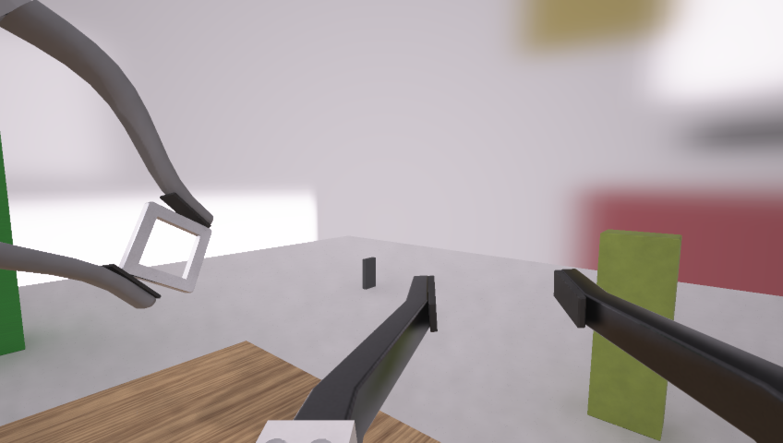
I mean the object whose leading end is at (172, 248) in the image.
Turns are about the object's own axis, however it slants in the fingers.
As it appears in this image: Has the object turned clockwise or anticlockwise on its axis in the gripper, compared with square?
Anticlockwise

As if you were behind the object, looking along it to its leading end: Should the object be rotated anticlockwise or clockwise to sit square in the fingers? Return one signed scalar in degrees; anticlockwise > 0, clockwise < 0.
+17
